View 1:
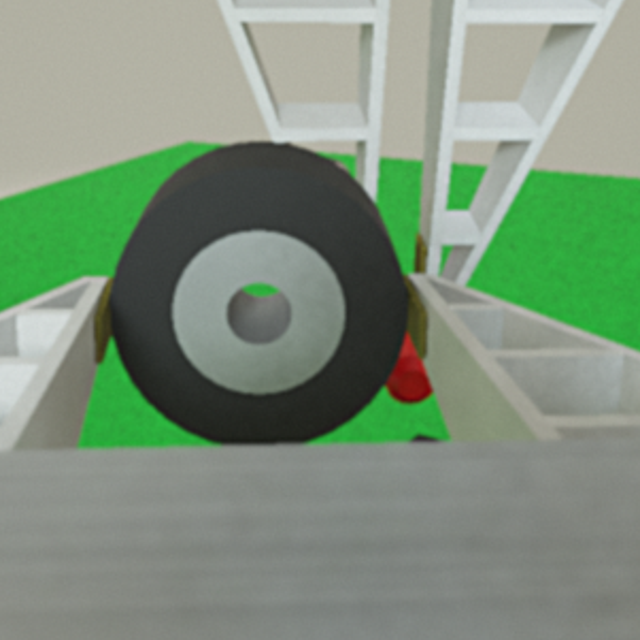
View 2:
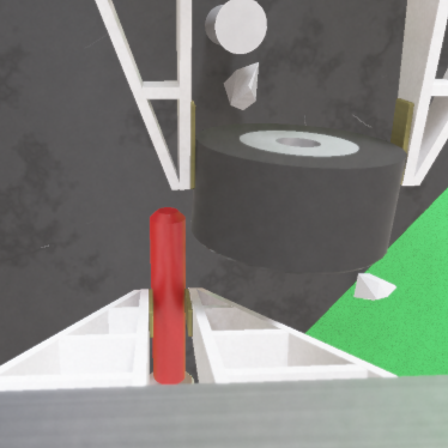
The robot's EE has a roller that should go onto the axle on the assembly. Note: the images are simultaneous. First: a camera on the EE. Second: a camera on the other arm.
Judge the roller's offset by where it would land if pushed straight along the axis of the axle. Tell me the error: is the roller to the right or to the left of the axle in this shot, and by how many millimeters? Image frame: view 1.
To the left, 19.7 millimeters
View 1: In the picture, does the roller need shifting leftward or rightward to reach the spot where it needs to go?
It needs shifting rightward.
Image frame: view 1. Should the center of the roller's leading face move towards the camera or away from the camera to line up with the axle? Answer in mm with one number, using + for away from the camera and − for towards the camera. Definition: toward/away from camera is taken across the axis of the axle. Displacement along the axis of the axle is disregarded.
28.5
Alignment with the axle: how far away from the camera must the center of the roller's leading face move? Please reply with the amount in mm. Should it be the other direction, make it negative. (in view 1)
28.5
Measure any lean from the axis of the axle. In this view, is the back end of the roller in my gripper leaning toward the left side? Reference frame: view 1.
Yes
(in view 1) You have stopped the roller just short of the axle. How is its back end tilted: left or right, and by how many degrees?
Left, 3°
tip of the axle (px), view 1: (413, 384)
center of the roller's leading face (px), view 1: (261, 268)
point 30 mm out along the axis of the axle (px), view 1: (448, 470)
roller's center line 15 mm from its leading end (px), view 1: (259, 299)
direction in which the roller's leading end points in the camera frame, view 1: [0.00, -0.25, 0.97]
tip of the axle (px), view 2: (167, 210)
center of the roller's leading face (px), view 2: (286, 234)
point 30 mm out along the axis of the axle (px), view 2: (165, 94)
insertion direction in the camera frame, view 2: [0.00, 0.92, 0.38]
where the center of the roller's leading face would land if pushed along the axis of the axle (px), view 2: (286, 239)
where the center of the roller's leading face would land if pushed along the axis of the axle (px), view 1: (261, 266)
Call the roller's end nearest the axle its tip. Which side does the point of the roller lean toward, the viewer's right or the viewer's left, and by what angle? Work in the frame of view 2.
The viewer's left, 3°
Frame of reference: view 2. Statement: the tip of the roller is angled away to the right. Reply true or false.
false
